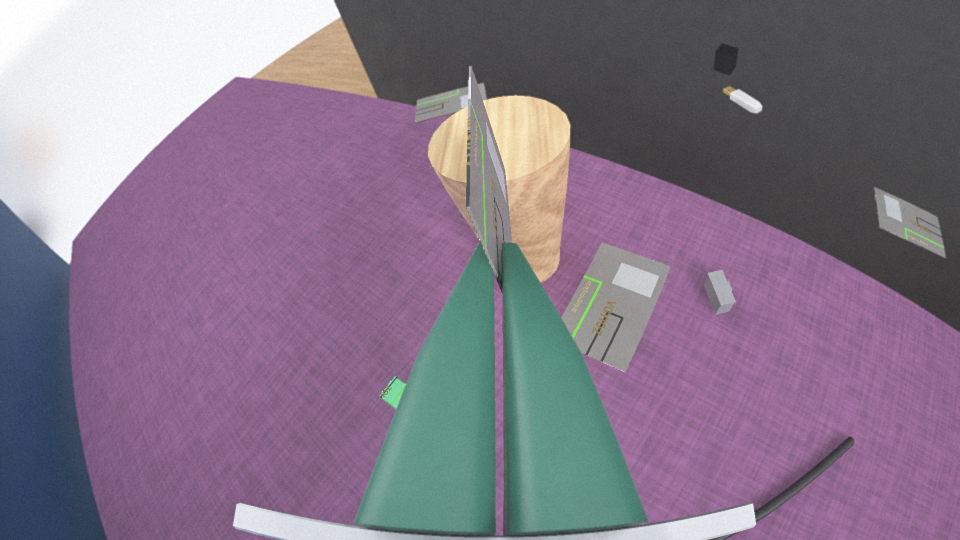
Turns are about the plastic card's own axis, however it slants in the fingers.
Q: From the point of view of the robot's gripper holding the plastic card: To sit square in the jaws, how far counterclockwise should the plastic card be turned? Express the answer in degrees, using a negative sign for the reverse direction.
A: -16.4
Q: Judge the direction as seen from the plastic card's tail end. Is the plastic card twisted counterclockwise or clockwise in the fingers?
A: counterclockwise
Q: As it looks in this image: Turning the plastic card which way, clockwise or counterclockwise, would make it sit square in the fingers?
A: clockwise
